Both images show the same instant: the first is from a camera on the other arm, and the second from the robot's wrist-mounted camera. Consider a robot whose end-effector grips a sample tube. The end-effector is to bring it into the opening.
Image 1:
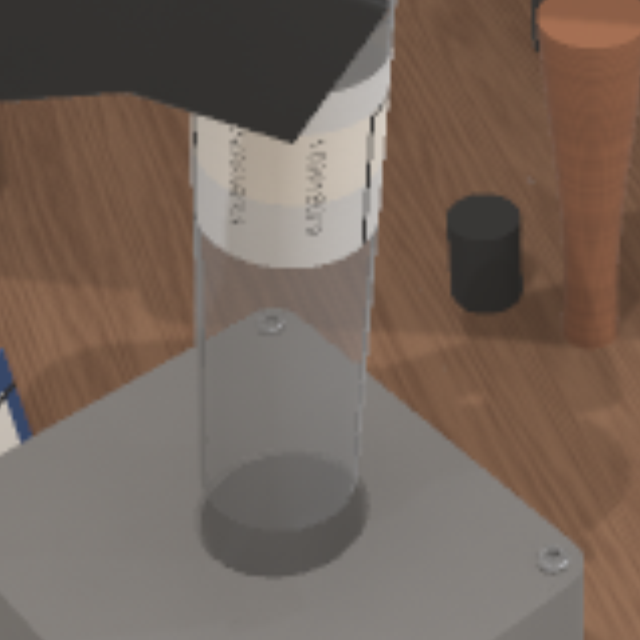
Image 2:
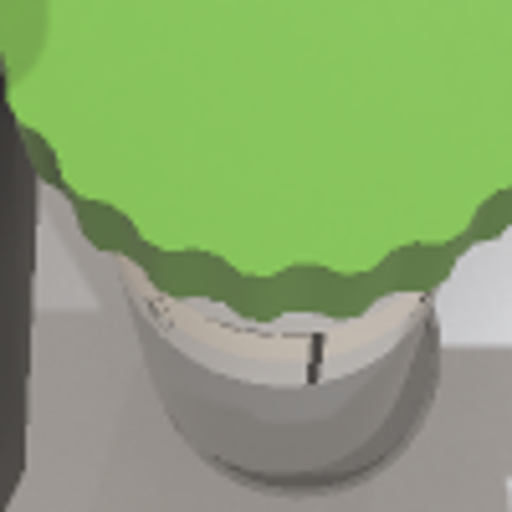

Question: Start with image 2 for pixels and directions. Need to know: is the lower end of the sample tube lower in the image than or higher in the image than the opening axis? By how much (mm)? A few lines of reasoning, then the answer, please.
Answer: Tip at [275, 335], opening at [294, 344]
Gap along the axis ≈ 8.0 mm
Pushed straight in, it lands at [279, 337]
Its miss has a component of 6.5 px toward the top of the picture
Scale that way ≈ 10.09 px/mm
Offset = 6.5 / 10.09 = 0.6 mm
=> Higher, 0.6 mm
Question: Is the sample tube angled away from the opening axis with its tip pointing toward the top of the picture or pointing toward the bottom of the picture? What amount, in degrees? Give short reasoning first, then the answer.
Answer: Tip at [275, 335]
50 mm back along its center line: [278, 235]
If it were straight, that would be at [238, 317]
The difference has a component of 82.0 px toward the top of the picture
At about 12.8 px/mm, that's 82.0 / 12.8 = 6.4 mm
Its rear end leans asin(6.4 / 50) = 7° that way, so its tip points toward the bottom of the picture
=> Down, 7°
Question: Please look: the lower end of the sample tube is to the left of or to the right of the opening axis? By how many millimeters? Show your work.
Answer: Tip at [275, 335], opening at [294, 344]
Gap along the axis ≈ 8.0 mm
Pushed straight in, it lands at [279, 337]
Its miss has a component of 13.8 px left
Scale that way ≈ 9.72 px/mm
Offset = 13.8 / 9.72 = 1.4 mm
=> Left, 1.4 mm
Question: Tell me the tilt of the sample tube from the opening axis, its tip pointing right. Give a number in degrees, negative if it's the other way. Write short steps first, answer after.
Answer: Tip at [275, 335]
50 mm back along its center line: [278, 235]
If it were straight, that would be at [238, 317]
The difference has a component of 42.3 px right
At about 12.41 px/mm, that's 42.3 / 12.41 = 3.4 mm
Its rear end leans asin(3.4 / 50) = 4° that way, so its tip points left
=> -4
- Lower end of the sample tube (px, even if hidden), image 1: [279, 473]
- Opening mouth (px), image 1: [282, 510]
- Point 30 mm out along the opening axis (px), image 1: [259, 389]
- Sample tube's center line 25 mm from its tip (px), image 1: [281, 374]
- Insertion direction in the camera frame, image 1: [-0.02, 0.67, 0.74]
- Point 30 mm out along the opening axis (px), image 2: [276, 335]
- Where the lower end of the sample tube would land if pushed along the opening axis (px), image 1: [284, 504]
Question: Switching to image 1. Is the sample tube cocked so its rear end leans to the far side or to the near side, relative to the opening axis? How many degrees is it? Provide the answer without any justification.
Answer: Near side, 4°
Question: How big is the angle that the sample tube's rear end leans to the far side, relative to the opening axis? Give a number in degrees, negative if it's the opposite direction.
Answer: -4
